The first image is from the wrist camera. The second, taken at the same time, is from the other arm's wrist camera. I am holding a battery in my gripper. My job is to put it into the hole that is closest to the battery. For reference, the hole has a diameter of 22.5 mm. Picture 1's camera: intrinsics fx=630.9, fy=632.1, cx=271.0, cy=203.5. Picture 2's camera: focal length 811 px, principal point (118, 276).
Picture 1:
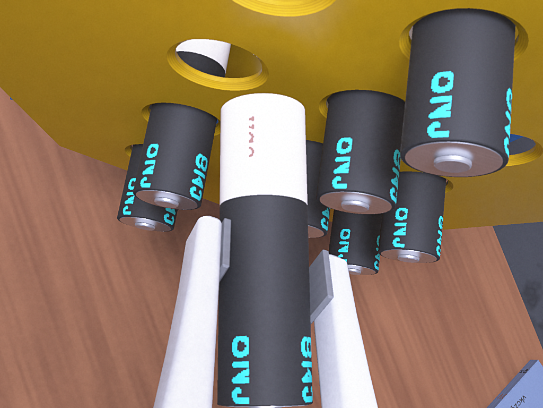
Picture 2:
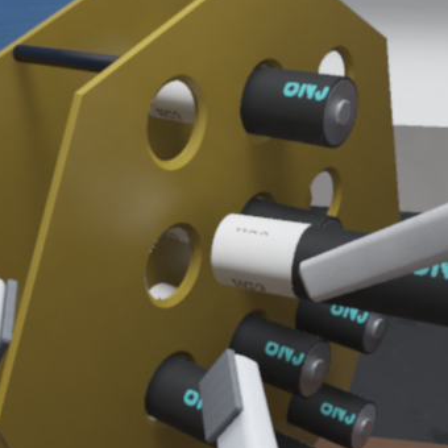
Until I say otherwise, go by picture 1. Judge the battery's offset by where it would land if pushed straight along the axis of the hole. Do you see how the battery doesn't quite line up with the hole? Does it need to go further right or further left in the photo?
It needs to go further left.
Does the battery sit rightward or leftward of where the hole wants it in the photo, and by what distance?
Rightward, 13.1 mm
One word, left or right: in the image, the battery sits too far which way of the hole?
right
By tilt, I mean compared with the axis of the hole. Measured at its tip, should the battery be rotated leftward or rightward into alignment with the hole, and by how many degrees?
Rightward, 9°
